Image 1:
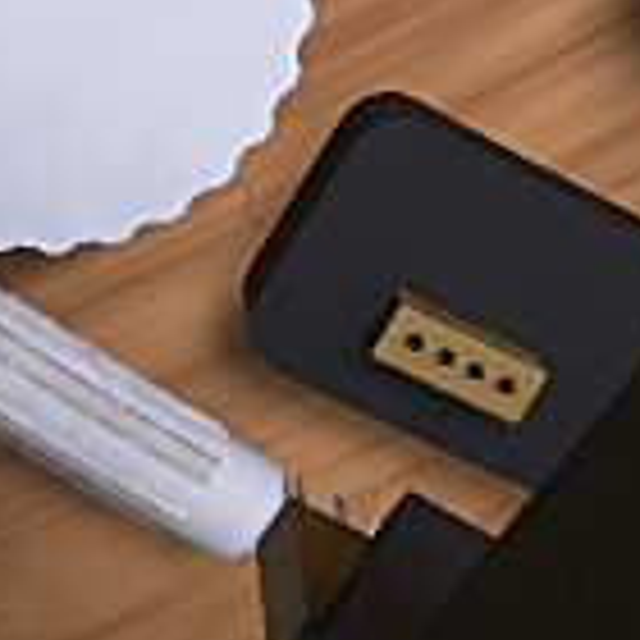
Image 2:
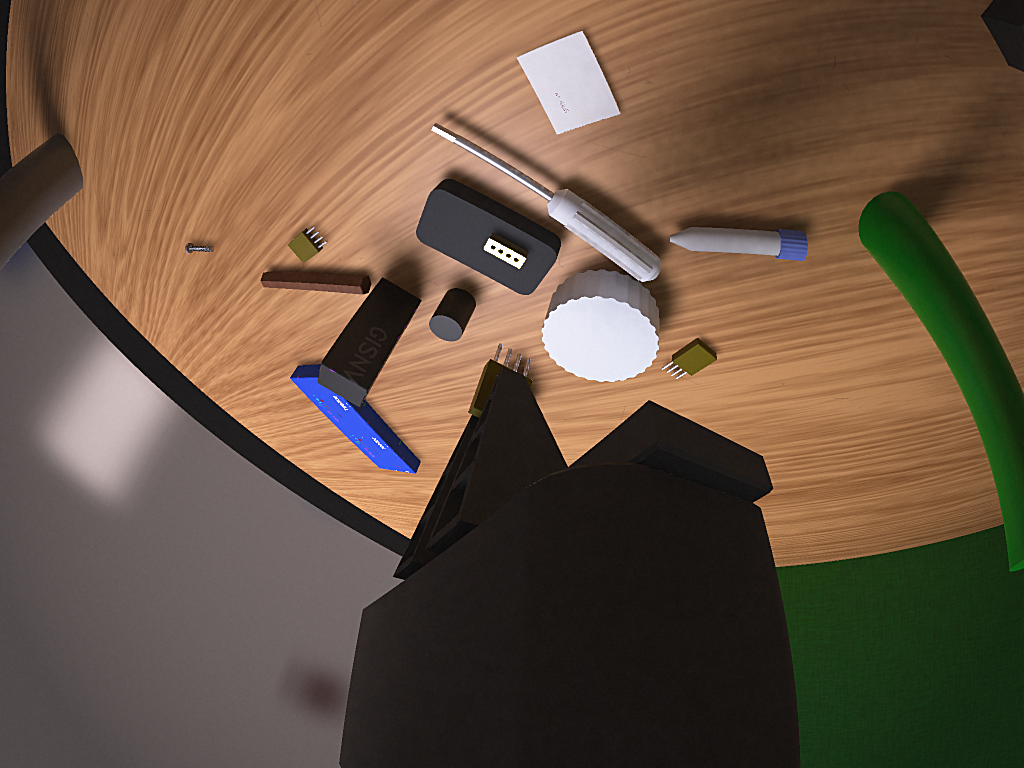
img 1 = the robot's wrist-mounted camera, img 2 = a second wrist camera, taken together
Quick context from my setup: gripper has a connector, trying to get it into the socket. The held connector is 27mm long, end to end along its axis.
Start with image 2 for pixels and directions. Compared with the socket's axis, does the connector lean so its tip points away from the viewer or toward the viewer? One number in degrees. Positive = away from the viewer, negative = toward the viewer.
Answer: -1
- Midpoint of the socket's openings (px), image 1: x=460, y=365
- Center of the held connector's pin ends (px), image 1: x=354, y=513
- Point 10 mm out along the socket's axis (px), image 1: x=478, y=406
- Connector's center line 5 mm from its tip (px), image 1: x=361, y=543
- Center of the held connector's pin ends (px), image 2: x=515, y=352
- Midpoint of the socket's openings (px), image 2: x=504, y=253
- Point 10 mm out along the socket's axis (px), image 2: x=497, y=267
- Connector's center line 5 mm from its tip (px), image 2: x=511, y=363
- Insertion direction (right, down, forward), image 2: [0.26, -0.77, 0.59]
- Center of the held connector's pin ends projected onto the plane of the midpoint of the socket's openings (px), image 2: x=543, y=272
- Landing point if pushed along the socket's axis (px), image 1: x=300, y=300
